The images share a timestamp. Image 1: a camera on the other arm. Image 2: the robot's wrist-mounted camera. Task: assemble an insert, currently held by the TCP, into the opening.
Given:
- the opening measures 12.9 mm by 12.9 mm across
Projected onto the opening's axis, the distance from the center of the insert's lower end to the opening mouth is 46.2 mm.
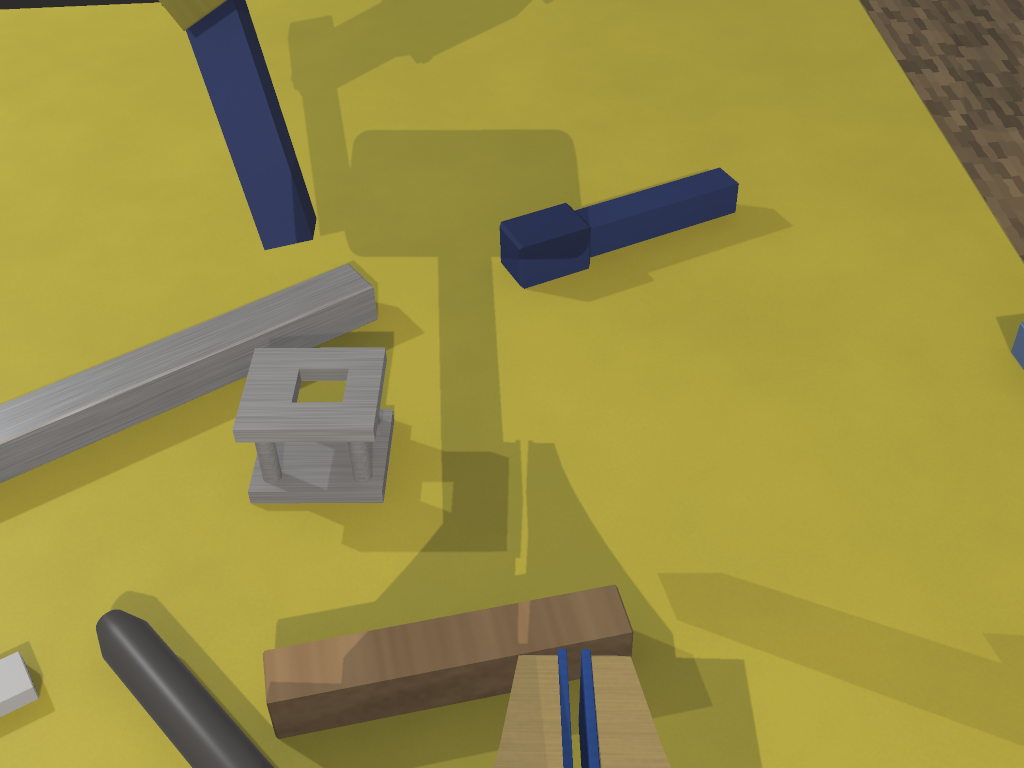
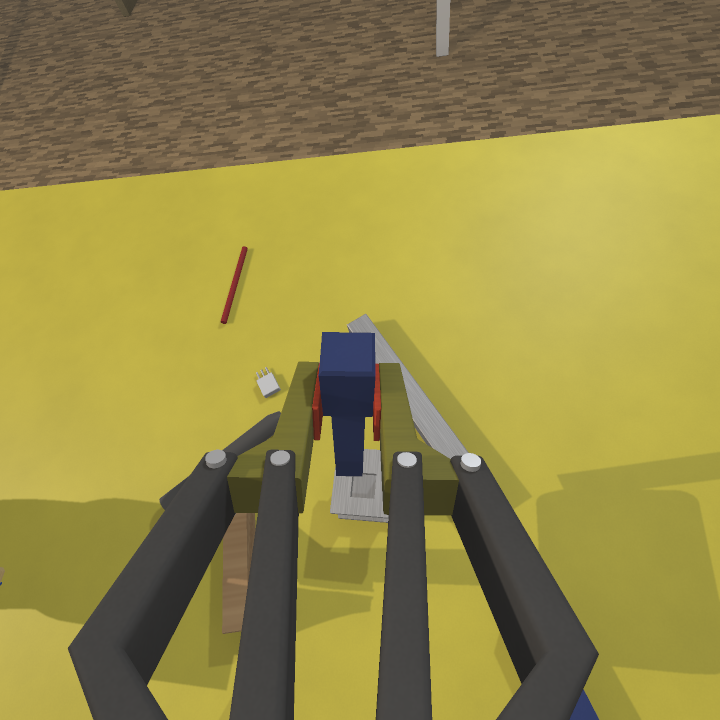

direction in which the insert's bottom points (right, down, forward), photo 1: [0.20, 0.82, 0.54]
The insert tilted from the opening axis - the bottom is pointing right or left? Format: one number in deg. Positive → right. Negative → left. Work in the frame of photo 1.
+8
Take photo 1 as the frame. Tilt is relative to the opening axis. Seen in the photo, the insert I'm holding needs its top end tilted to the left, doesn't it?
No
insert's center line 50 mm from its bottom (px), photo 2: [348, 406]
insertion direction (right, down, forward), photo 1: [0.02, 0.75, 0.66]
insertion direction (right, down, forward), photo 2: [0.14, 0.44, 0.89]
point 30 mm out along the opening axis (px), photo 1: [304, 291]
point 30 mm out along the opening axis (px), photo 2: [354, 473]
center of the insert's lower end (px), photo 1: [291, 234]
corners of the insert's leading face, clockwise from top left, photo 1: [269, 228], [316, 218], [313, 239], [264, 250]
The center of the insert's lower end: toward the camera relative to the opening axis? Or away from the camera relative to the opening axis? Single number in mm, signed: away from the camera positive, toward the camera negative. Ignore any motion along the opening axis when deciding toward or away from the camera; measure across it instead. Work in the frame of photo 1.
+0.5
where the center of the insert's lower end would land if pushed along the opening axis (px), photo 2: [364, 483]
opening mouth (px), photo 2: [363, 485]
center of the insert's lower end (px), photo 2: [349, 463]
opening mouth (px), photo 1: [320, 385]
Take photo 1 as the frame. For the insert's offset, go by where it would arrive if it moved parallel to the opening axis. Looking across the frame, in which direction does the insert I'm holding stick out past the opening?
To the left.
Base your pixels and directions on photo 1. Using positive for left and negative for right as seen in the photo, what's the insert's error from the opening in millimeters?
+0.8 mm
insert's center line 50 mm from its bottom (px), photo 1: [218, 21]
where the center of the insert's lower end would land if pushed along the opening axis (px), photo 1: [317, 384]
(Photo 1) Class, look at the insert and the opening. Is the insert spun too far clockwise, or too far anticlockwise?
anticlockwise
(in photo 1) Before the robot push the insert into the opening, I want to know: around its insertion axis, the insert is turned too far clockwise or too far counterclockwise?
Too far counterclockwise
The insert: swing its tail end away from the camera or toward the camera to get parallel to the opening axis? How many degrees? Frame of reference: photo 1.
toward, 10°
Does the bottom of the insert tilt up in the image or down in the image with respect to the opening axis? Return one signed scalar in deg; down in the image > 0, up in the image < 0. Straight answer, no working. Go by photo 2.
+10
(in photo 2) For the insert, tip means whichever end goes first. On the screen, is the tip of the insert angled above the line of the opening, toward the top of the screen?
No
